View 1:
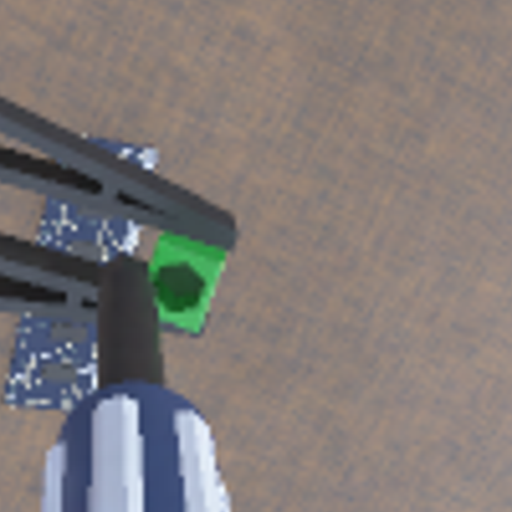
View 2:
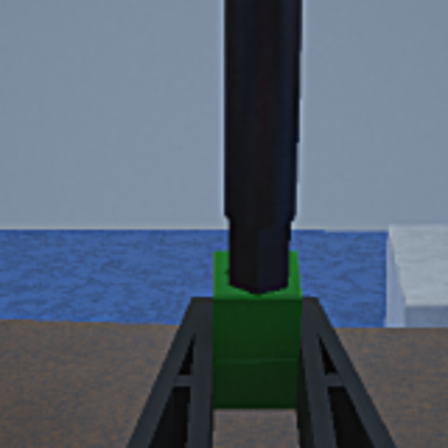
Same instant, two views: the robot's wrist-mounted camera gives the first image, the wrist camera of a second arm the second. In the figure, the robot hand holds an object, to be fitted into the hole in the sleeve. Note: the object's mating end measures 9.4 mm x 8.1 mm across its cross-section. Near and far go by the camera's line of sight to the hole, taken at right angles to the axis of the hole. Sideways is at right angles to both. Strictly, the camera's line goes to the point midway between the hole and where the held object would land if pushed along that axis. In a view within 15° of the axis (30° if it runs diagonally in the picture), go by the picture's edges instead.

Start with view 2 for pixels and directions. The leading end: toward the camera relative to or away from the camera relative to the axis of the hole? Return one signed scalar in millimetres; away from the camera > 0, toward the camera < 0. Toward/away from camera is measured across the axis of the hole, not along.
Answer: -8.6

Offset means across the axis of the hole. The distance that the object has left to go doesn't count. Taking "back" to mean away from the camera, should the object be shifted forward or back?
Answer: back

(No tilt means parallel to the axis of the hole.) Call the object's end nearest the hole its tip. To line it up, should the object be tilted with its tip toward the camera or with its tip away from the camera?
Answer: Tilt it 9° with its tip away from the camera.

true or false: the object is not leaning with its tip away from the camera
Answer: true
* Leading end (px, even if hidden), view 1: [125, 277]
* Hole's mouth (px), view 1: [178, 287]
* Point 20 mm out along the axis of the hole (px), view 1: [164, 318]
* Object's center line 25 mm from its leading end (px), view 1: [128, 325]
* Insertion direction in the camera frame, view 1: [0.16, -0.38, 0.91]
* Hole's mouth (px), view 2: [256, 272]
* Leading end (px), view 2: [258, 281]
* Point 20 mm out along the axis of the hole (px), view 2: [259, 154]
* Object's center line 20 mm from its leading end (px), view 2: [261, 141]
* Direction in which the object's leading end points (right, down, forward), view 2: [0.00, 0.91, 0.42]
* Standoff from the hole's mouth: 5.1 mm
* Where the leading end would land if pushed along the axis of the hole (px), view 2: [258, 309]
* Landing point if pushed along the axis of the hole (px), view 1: [130, 270]
